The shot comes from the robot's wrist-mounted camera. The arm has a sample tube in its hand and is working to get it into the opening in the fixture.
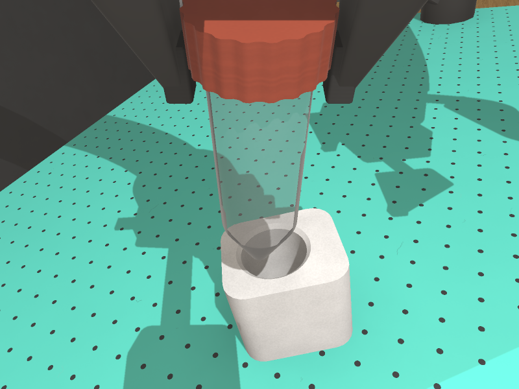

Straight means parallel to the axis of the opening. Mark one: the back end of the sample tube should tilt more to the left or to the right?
left
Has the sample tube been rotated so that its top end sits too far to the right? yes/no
yes
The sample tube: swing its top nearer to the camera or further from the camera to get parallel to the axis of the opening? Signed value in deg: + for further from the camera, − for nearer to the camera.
12
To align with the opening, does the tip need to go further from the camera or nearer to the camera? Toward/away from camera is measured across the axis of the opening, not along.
Further
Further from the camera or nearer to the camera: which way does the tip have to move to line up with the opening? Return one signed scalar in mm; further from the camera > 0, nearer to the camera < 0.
10
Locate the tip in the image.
(259, 253)
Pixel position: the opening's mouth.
(272, 248)
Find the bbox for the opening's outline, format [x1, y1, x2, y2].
[240, 225, 306, 275]
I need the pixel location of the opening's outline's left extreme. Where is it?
(240, 256)
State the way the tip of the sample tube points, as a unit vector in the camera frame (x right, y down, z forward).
[0.00, 0.66, 0.75]
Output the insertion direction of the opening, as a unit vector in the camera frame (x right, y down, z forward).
[0.18, 0.78, 0.61]
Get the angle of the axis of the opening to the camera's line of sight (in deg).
44°
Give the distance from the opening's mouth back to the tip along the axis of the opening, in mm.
10 mm
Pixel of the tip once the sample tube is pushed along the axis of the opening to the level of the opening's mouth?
(263, 267)
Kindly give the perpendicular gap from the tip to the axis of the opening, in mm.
12 mm
